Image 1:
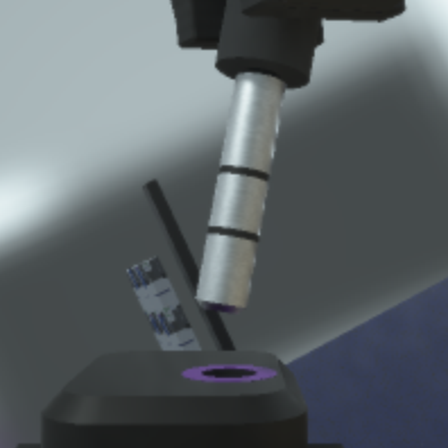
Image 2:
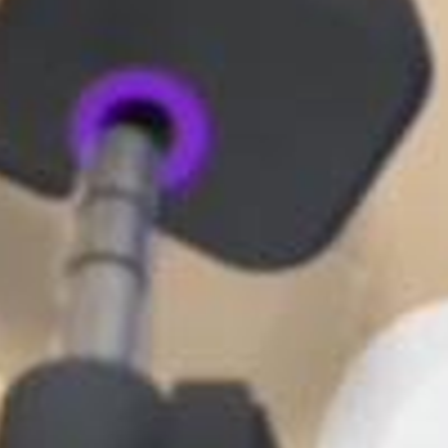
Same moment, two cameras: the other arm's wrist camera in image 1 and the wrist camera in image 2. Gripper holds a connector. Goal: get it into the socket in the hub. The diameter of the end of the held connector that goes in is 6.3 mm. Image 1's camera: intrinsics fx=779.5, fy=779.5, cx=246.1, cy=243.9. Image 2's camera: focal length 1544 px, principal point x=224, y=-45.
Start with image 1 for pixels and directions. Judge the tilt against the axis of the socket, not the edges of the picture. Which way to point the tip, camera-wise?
Away from the camera.
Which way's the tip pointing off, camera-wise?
Toward the camera.
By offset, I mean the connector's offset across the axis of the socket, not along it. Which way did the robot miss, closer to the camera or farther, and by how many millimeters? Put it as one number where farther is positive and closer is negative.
-1.5 mm
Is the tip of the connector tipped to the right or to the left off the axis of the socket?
left
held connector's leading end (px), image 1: x=219, y=311
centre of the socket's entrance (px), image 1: x=229, y=373
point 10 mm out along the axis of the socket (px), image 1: x=229, y=292
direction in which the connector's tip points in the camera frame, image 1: [-0.17, 0.98, -0.07]
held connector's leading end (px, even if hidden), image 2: x=122, y=151
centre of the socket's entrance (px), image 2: x=137, y=131
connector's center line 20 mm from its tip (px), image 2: x=100, y=318
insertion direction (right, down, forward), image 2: [0.00, -0.31, 0.95]
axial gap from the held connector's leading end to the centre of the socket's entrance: 7.9 mm
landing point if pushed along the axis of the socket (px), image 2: x=128, y=113
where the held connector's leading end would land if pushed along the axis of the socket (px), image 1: x=220, y=375
